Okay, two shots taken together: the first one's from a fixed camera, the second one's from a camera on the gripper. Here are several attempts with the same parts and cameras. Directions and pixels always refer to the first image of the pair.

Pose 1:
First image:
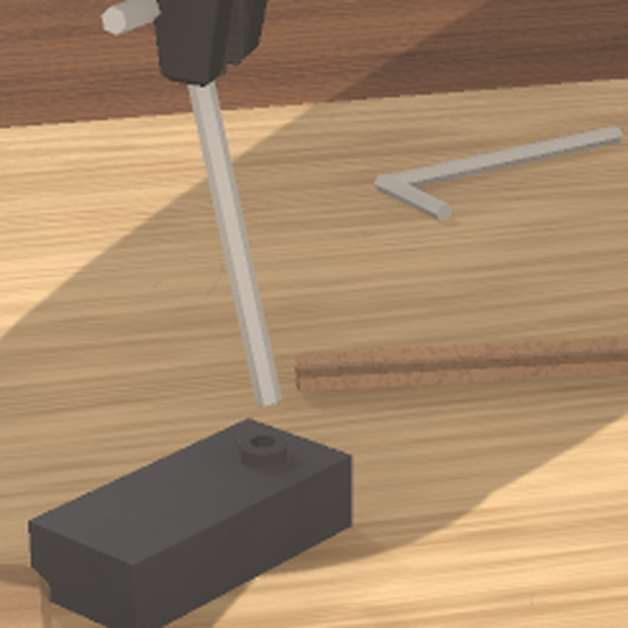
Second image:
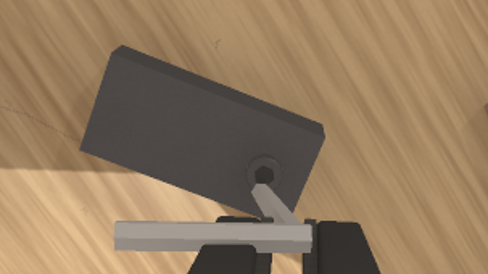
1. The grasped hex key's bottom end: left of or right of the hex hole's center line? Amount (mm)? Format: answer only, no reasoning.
right, 1 mm

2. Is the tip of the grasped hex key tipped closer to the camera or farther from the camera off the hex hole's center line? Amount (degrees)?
closer, 10°
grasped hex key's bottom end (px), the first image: (269, 403)
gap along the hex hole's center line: 8 mm

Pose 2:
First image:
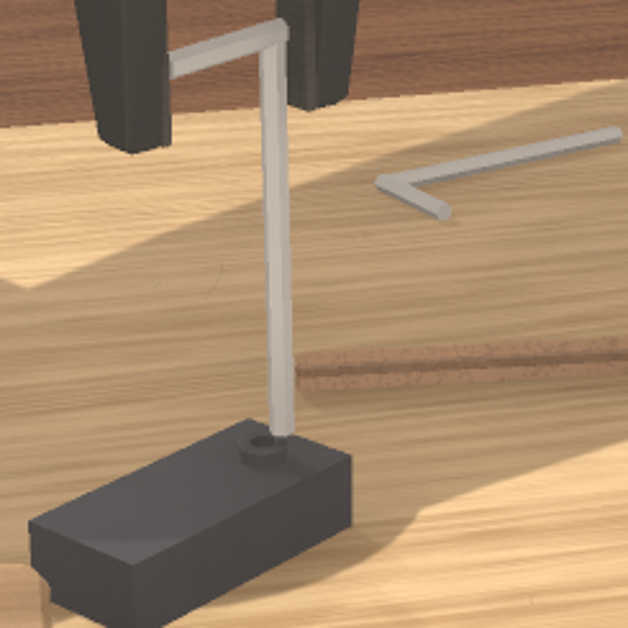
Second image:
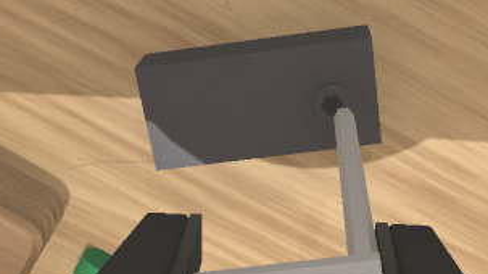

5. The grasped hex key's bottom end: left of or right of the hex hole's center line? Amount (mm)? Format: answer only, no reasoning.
right, 3 mm

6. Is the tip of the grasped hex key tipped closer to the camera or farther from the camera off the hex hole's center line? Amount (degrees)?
0°
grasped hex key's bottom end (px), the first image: (281, 432)
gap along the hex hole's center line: 2 mm

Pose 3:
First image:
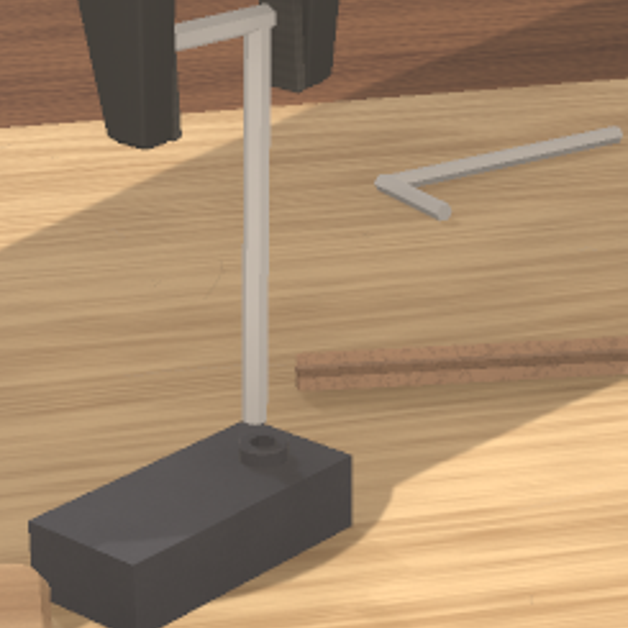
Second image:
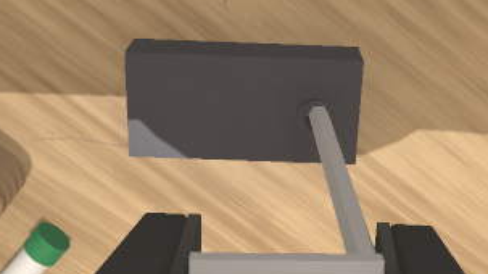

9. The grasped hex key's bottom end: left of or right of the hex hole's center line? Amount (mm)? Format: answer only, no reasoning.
left, 1 mm

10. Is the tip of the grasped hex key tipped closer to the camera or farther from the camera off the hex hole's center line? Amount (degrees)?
closer, 2°
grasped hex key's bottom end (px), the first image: (254, 421)
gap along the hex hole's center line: 3 mm
